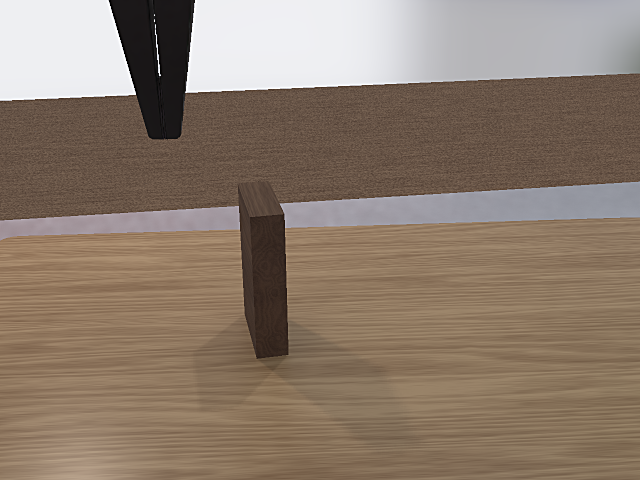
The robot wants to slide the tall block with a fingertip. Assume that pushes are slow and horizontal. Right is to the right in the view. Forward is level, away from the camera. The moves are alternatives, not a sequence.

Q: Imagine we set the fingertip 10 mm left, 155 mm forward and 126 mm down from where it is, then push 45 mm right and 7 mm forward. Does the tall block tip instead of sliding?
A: Yes.

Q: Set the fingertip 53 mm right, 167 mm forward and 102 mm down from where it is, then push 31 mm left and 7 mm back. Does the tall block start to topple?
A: Yes

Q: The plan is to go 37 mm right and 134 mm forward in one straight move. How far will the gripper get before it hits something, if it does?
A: All the way
